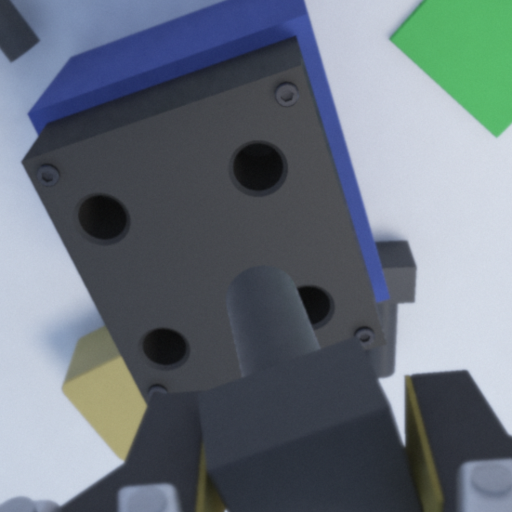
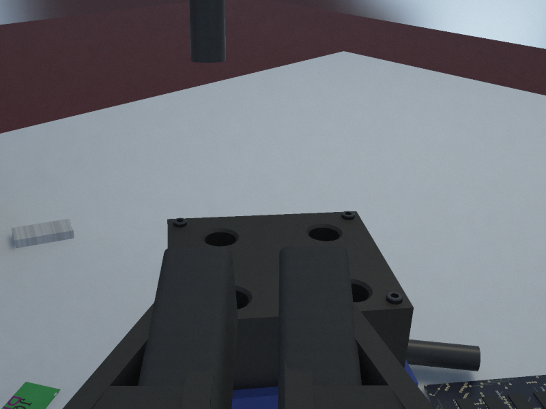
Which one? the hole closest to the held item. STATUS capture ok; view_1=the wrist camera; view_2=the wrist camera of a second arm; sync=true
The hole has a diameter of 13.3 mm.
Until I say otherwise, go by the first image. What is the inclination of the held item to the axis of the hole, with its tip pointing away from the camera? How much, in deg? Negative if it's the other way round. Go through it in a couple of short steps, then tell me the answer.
If it were straight, the held item would be seen about 30° from end-on
It's seen about 28° from end-on
Its back end leans 30 - 28 = 2° toward the camera, so its tip points away from the camera
Answer: 2
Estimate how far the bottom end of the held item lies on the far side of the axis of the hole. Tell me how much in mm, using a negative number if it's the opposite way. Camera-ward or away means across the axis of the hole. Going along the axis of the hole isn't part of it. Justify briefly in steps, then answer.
The first image: tip at (261, 298), hole at (258, 169)
The second image: tip at (208, 61), hole at (220, 237)
Let g be the gap along the axis, d the offset away from the first image's camera, and s the offset to the right in the first image
s ≈ 0.6 mm
In the first image it looks 23.1 mm out along the axis: 0.37 g + 0.93 d = 23.1
In the second image it looks 65.9 mm out along the axis: 0.87 g - 0.12 d + 0.47 s = 65.9
Solving: g = 74.7 mm, d = -4.9 mm
Answer: -4.9
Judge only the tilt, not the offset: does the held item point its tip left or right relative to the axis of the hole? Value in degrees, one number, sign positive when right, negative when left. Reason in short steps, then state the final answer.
Tip at (261, 298)
50 mm back along its center line: (315, 474)
If it were straight, that would be at (262, 492)
The difference has a component of 52.9 px right
At about 7.72 px/mm, that's 52.9 / 7.72 = 6.9 mm
Its back end leans asin(6.9 / 50) = 8° that way, so its tip points left
Answer: -8
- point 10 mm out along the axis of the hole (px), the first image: (258, 183)
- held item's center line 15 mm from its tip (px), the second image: (207, 19)
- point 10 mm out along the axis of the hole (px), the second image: (220, 216)
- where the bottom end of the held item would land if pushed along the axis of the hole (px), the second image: (210, 235)
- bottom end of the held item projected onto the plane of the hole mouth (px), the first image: (260, 153)
